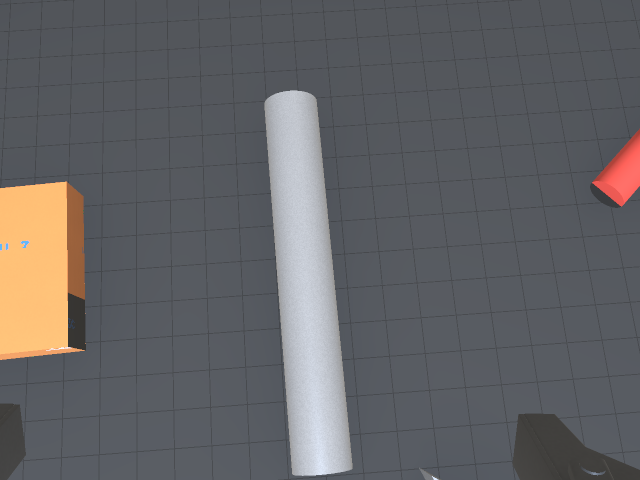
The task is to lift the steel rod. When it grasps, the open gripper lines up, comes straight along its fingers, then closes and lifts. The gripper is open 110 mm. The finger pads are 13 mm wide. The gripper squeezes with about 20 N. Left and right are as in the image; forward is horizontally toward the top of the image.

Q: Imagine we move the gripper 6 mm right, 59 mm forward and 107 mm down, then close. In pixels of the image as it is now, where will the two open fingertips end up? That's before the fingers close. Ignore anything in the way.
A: (171, 268) and (436, 273)

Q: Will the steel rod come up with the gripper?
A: Yes.

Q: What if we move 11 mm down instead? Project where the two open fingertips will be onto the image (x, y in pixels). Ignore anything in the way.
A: (44, 427) and (500, 436)

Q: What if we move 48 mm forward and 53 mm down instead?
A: (114, 268) and (453, 275)

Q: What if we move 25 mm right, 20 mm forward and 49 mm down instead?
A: (183, 352) and (539, 359)
